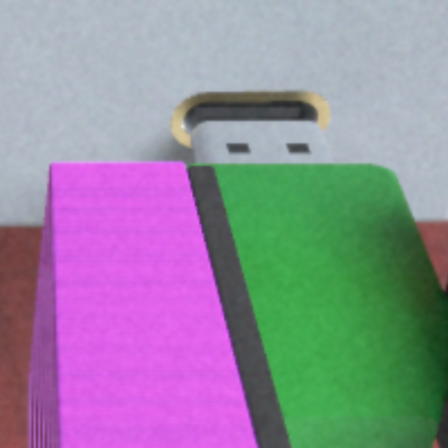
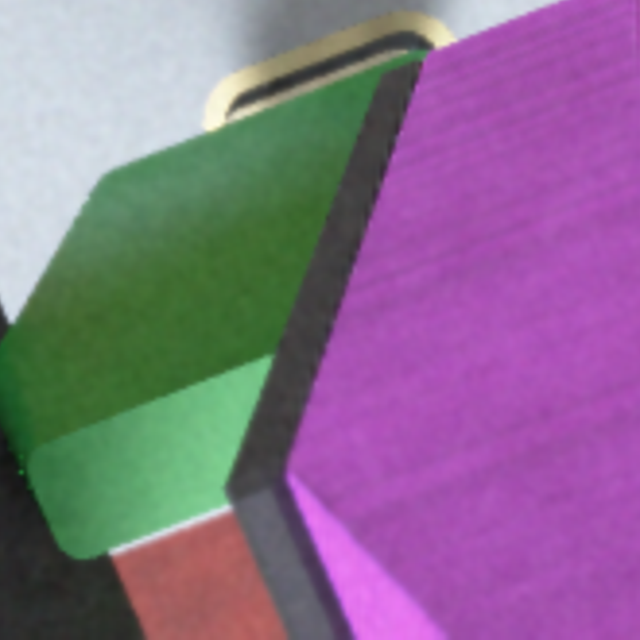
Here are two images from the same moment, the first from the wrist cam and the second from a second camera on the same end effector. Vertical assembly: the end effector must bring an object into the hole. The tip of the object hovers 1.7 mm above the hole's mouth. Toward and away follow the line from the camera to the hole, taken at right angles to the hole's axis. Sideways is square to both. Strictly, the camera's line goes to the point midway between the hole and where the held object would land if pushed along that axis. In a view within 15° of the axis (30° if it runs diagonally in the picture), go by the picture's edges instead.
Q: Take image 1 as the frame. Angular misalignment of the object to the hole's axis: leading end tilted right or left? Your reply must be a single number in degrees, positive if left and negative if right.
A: -1
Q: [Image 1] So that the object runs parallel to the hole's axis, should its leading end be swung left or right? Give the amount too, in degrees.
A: Left, 1 degree
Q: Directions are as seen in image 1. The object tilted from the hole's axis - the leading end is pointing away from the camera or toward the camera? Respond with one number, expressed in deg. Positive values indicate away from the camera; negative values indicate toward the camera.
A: 2
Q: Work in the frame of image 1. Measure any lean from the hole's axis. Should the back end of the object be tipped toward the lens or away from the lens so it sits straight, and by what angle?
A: Away from the lens, 2°
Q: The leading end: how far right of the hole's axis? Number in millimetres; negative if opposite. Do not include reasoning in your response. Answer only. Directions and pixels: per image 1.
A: 0
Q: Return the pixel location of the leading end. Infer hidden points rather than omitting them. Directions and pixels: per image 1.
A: [255, 135]
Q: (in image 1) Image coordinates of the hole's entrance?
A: [250, 119]
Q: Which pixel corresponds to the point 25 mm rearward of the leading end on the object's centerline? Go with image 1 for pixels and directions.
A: [340, 402]
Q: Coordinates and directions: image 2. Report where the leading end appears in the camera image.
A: [325, 109]
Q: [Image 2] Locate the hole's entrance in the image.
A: [334, 95]
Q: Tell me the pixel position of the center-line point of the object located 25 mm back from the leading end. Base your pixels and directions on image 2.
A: [200, 410]
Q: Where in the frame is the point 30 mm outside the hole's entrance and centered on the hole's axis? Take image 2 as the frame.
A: [144, 444]
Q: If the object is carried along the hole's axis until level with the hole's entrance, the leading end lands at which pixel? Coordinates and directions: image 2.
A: [333, 95]
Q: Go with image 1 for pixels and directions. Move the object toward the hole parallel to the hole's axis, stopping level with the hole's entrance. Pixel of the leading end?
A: [250, 119]
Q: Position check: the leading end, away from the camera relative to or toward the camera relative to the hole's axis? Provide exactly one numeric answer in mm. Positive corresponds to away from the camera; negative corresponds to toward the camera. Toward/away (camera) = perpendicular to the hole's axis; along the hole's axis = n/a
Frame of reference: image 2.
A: 0
